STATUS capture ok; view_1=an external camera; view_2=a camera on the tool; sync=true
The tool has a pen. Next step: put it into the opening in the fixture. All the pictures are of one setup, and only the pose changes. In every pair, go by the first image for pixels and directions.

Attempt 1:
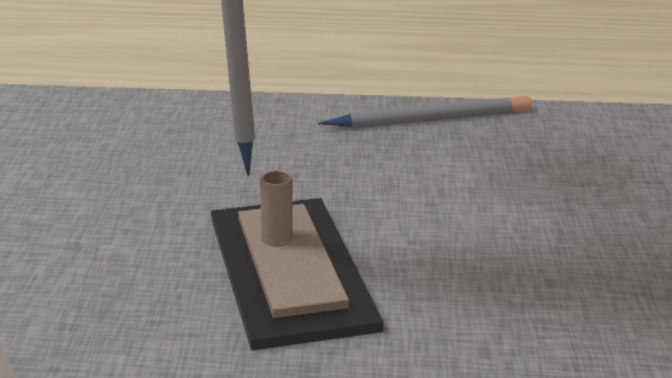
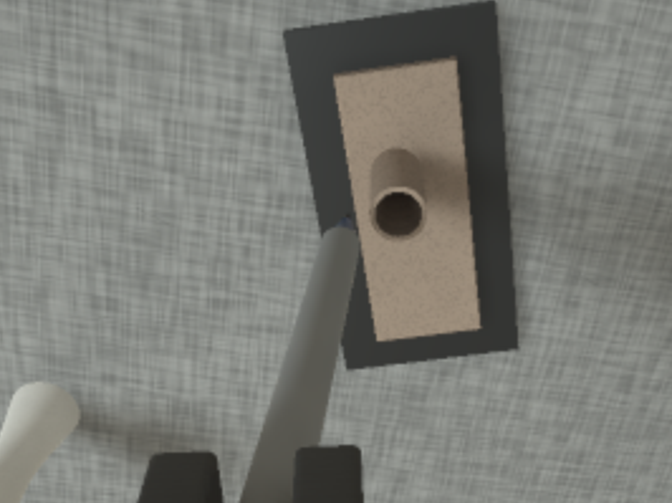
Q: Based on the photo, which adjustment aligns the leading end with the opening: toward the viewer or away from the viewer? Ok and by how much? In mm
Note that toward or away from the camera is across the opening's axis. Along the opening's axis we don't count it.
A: Away, 0.5 mm
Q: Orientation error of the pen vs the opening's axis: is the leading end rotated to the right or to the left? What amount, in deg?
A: Right, 4°
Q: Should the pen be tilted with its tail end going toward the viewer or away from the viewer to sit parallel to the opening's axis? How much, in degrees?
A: 0°

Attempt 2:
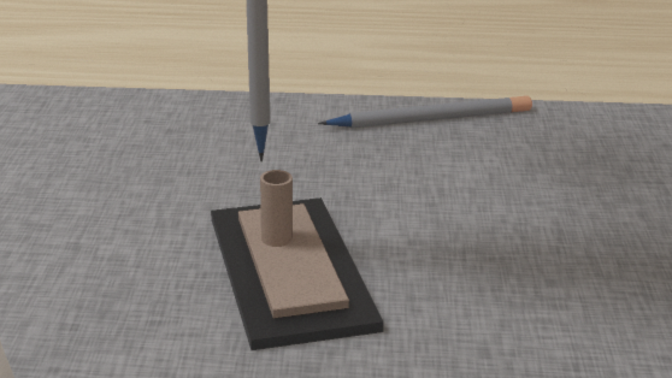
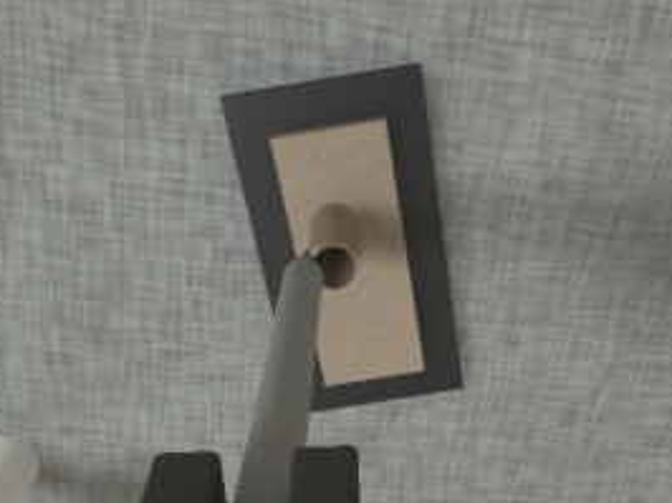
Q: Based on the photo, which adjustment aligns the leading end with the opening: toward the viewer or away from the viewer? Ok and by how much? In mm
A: Toward, 7.1 mm
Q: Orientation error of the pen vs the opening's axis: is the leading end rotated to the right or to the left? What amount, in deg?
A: Right, 1°
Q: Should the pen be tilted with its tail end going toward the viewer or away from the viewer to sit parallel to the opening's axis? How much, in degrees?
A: Toward, 3°

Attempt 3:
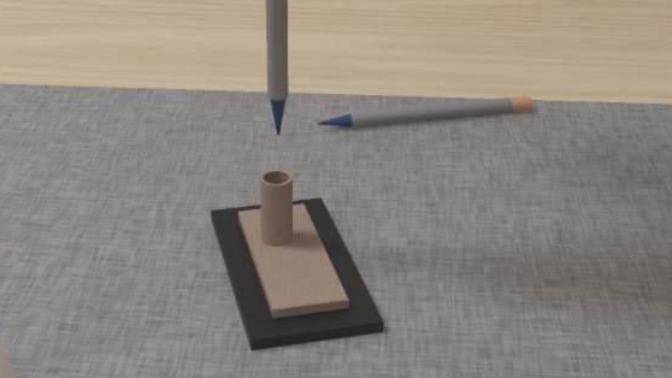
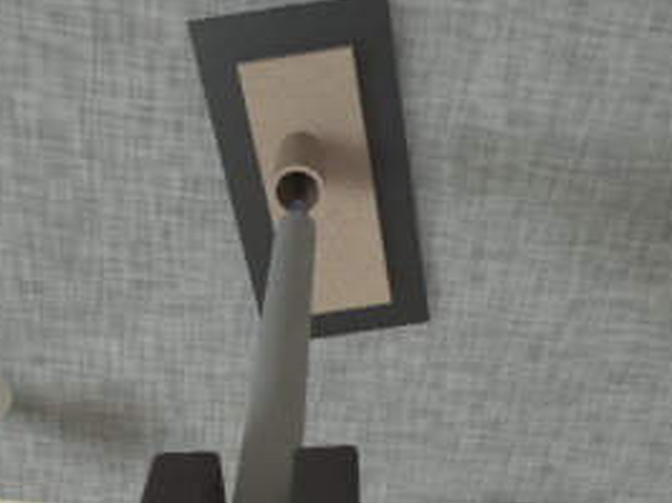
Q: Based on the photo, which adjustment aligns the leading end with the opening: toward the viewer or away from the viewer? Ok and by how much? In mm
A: Toward, 5.9 mm
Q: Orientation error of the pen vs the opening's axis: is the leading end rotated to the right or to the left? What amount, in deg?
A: 0°
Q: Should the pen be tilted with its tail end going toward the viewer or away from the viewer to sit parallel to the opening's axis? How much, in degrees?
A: Away, 2°

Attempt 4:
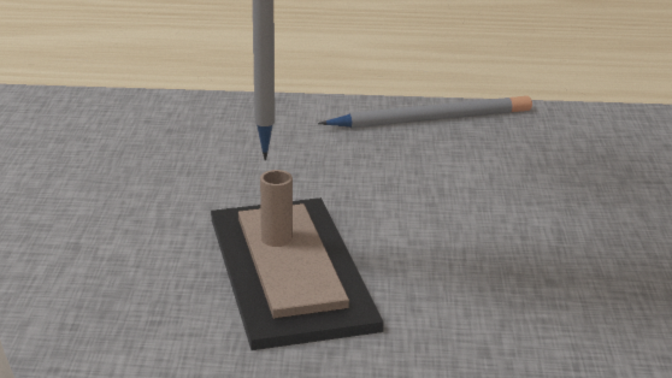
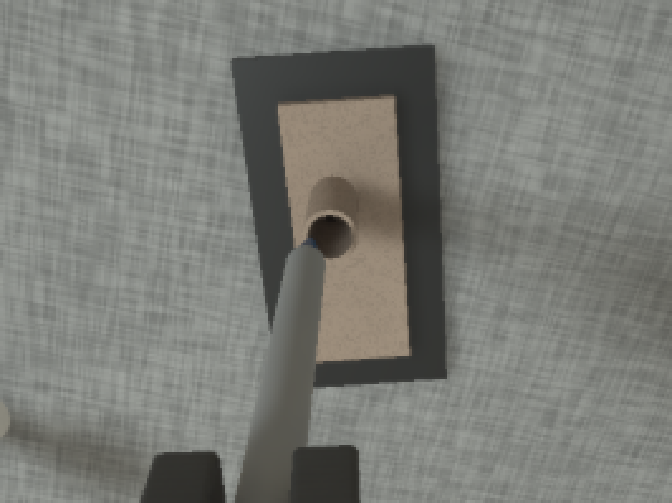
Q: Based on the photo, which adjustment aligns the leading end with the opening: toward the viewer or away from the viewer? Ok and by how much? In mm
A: Toward, 2.4 mm
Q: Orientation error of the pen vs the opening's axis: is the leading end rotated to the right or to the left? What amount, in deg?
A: 0°
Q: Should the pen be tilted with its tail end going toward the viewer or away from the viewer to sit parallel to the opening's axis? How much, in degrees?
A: 0°
